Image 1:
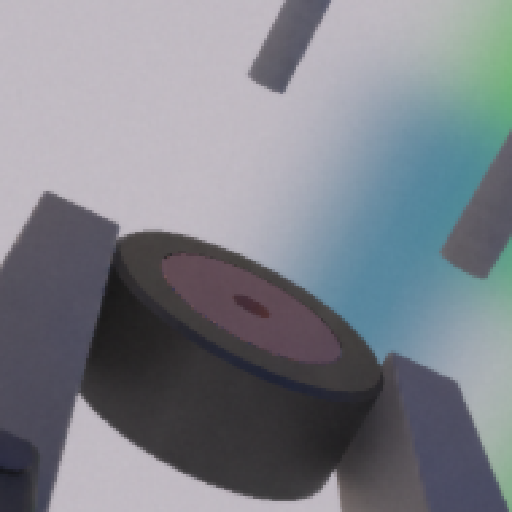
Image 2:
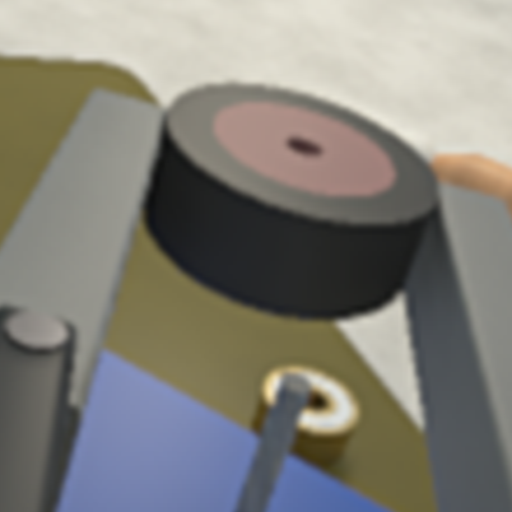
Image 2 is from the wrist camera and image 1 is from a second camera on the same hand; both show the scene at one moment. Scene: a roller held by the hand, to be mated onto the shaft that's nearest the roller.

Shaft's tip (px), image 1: x=265, y=83
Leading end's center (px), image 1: x=252, y=306
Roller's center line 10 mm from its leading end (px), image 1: x=212, y=379
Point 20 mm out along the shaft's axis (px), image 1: x=184, y=241
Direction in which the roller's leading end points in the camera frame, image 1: [0.44, -0.84, -0.32]
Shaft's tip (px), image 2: x=296, y=382
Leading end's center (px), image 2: x=272, y=243
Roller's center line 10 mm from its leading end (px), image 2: x=295, y=174
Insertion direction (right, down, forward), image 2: [-0.27, 0.87, 0.41]
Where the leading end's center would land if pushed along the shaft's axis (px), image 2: x=226, y=383
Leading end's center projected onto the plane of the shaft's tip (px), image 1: x=347, y=131

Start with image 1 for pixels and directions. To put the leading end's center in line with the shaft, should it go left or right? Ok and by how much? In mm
Left, 10.1 mm

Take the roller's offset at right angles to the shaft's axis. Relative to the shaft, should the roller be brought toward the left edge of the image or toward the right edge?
It should be brought toward the left edge.
